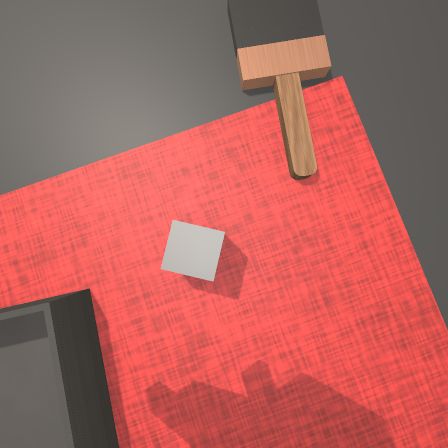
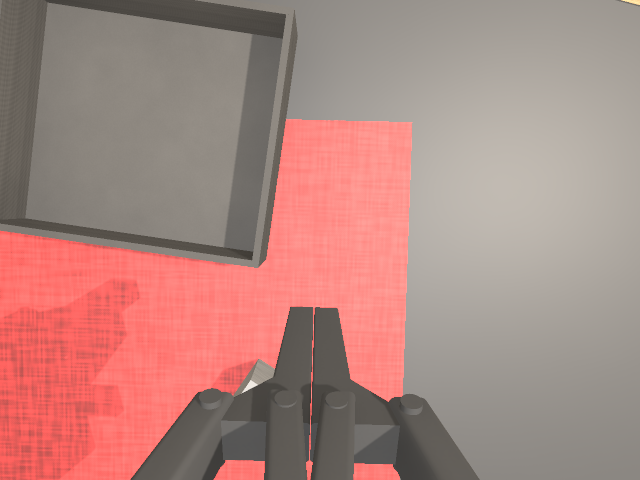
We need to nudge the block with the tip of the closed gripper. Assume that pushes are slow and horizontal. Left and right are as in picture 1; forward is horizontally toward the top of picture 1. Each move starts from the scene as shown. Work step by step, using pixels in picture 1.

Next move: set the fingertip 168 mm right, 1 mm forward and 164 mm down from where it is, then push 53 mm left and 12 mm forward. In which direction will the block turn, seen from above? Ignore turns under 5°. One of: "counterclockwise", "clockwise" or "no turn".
Center of mass: [196, 249]
Path: [295, 249] to [218, 231]
Looking along the push, its line passes 15 mm right of the center of mass.
Pushing on the right turns it counterclockwise.
Answer: counterclockwise

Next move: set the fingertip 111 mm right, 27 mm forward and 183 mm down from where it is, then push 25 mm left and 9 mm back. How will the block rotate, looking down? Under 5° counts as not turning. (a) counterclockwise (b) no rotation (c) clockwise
Center of mass: [196, 249]
Path: [214, 215] to [181, 226]
Looking along the push, its line passes 20 mm right of the center of mass.
Pushing on the right turns it counterclockwise.
Answer: a

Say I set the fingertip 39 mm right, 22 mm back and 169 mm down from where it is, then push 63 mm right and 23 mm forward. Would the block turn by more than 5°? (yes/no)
Center of mass: [196, 249]
Path: [110, 283] to [199, 249]
Looking along the push, its line passes 1 mm right of the center of mass.
The fingertip meets that side 34° from head-on, so it slides along it, and the force ends up right of the center of mass.
That turns it counterclockwise.
Answer: yes
